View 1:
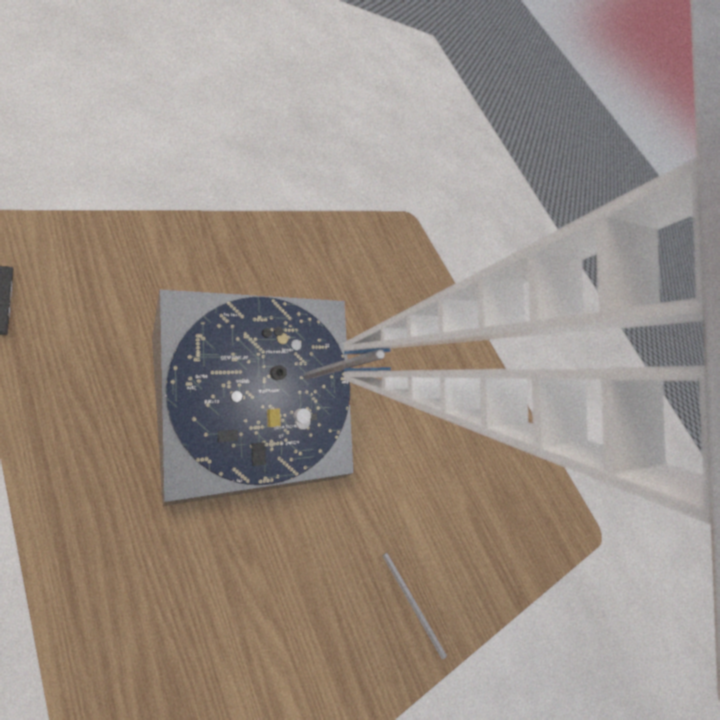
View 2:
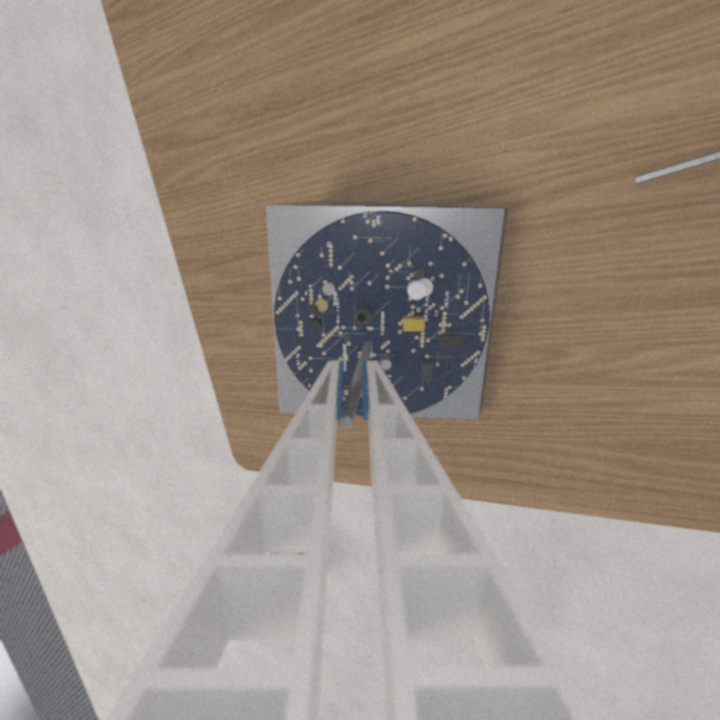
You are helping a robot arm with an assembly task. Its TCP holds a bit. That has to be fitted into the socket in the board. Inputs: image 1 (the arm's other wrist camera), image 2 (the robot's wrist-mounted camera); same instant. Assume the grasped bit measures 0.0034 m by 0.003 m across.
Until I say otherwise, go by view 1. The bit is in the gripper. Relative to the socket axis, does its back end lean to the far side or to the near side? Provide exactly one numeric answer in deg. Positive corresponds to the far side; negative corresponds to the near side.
+2
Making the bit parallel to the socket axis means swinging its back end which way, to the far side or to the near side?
Near side
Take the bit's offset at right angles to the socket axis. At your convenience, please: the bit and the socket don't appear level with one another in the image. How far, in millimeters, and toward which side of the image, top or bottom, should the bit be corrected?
Toward the top, 3.8 mm
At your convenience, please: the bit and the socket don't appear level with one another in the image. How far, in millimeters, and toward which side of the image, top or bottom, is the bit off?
Toward the bottom, 3.8 mm
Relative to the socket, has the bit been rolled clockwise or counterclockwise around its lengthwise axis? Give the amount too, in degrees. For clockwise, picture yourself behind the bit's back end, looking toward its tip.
Can't tell exactly from this view: somewhere between 24° clockwise and 7° counterclockwise. A closer look or another angle would help.
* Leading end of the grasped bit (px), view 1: (306, 376)
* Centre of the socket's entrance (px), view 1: (279, 372)
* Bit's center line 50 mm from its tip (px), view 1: (368, 357)
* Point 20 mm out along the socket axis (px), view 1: (294, 369)
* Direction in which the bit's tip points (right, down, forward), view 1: [-0.52, 0.15, 0.84]
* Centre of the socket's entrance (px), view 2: (362, 317)
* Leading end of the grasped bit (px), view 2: (368, 344)
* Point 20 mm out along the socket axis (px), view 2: (359, 332)
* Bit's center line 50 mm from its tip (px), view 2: (349, 408)
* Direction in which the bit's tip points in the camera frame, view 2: [0.11, -0.35, 0.93]
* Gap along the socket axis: 33.2 mm
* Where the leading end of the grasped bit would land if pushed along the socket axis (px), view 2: (371, 317)
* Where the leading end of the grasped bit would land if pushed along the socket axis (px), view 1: (280, 380)
